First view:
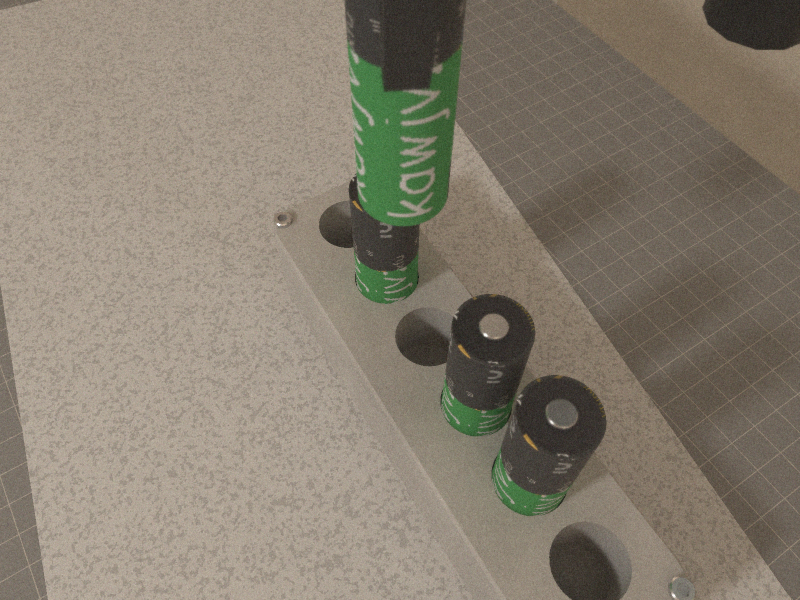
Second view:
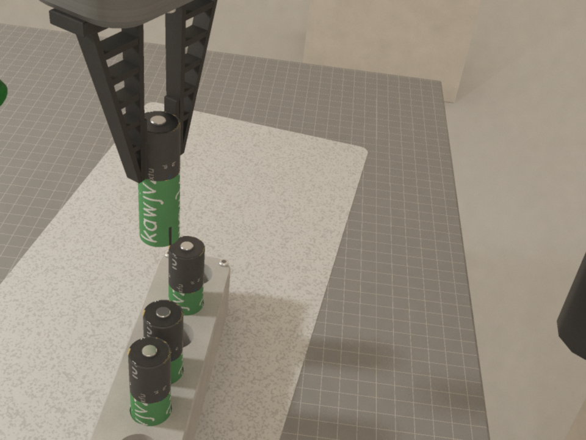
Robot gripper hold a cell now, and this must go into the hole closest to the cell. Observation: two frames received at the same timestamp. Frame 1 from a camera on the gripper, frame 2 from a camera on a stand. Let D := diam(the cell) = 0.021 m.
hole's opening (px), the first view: (428, 336)
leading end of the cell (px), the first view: (403, 191)
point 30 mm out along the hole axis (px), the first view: (433, 284)
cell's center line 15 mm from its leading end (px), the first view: (403, 145)
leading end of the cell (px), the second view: (159, 234)
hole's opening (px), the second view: (175, 334)
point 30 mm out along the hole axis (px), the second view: (175, 298)
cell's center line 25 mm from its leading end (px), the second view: (159, 197)
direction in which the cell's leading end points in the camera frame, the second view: [-0.10, 0.78, 0.62]
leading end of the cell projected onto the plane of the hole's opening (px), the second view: (160, 329)
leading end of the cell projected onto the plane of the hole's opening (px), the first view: (401, 344)

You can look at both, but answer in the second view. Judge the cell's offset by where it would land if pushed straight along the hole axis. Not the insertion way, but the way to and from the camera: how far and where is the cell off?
4 mm too far from the camera

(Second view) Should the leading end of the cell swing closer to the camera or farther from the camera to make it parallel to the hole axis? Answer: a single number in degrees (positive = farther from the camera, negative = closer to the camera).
0
